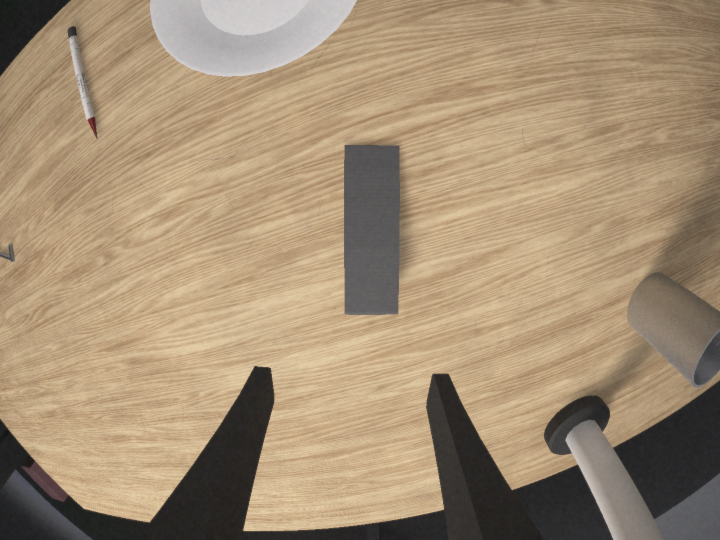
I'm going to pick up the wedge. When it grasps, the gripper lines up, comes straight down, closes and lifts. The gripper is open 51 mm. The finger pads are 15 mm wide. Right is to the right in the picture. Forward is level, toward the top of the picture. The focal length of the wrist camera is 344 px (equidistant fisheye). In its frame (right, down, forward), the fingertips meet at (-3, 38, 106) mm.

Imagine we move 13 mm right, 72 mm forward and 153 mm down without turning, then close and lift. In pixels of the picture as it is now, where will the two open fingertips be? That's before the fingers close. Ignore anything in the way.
(338, 139) and (413, 143)

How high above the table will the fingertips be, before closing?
12 mm

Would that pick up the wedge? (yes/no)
no

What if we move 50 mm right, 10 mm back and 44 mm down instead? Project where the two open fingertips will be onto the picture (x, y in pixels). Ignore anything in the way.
(408, 336) and (512, 336)

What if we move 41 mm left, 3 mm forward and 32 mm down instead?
(197, 321) and (314, 330)
